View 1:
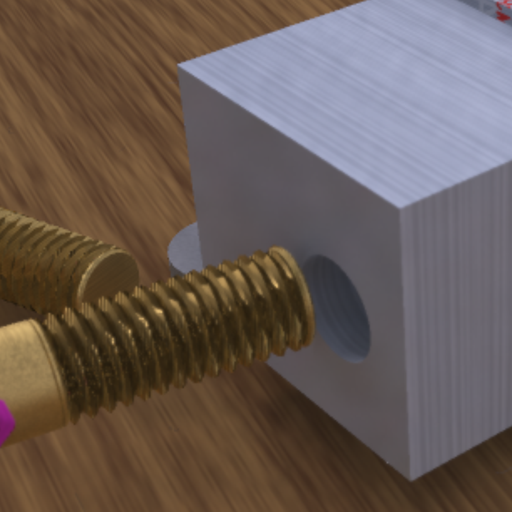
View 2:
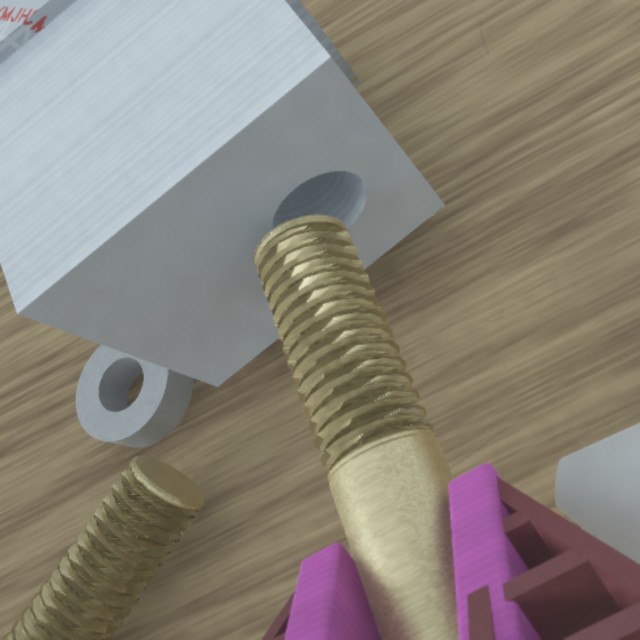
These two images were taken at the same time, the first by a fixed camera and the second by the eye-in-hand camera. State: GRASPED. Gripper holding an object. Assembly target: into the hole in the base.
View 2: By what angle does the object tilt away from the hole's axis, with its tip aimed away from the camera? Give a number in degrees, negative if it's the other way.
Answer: -1
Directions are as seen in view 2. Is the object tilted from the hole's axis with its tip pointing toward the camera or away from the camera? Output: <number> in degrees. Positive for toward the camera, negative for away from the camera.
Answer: 1
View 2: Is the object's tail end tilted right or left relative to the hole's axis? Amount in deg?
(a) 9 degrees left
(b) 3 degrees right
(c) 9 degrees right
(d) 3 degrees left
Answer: a
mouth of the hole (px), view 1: (335, 309)
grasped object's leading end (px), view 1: (294, 295)
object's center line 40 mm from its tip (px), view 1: (25, 380)
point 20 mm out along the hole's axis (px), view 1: (218, 363)
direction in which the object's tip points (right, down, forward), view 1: [0.86, -0.29, 0.42]
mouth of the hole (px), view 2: (320, 211)
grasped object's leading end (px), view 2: (301, 244)
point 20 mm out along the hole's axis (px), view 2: (381, 301)
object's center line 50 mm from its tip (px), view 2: (419, 555)
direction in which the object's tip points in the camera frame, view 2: [-0.38, -0.78, 0.51]
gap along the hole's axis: 0.003 m
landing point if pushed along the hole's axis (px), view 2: (291, 229)
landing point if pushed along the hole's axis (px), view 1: (313, 286)
